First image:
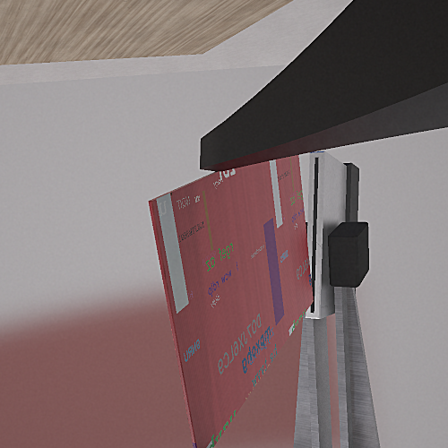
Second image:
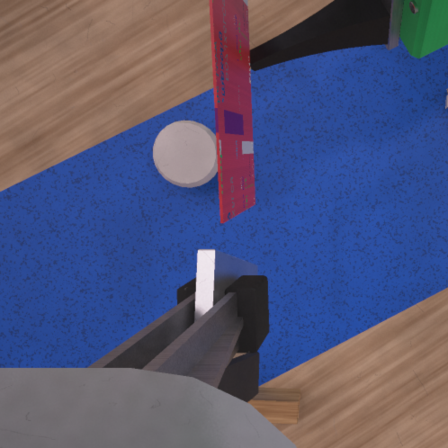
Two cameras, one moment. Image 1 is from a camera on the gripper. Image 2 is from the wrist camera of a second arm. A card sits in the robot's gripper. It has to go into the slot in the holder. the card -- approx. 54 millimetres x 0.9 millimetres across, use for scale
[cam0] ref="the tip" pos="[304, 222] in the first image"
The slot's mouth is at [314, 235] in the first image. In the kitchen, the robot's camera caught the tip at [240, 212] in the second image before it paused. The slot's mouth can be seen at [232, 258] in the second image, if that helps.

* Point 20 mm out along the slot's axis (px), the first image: [297, 233]
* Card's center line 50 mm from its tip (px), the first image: [247, 276]
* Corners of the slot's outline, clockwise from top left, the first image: [314, 160], [318, 159], [314, 310], [310, 309]
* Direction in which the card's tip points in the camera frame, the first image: [0.50, -0.32, 0.80]
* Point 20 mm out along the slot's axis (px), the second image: [234, 204]
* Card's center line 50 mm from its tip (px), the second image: [234, 74]
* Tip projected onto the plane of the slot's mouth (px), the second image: [238, 259]
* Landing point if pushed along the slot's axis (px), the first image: [318, 225]
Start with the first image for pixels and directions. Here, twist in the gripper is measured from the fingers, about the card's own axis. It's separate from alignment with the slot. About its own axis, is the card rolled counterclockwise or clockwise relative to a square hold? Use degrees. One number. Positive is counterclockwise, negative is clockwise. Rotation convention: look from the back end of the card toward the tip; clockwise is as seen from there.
1
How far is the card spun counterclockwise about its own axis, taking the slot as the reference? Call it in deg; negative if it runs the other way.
2
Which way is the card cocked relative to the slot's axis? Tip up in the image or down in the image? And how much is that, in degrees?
Up, 18 degrees
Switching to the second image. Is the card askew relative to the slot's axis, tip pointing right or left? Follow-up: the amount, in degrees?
Right, 4 degrees
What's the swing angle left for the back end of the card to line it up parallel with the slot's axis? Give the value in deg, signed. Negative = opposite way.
-4
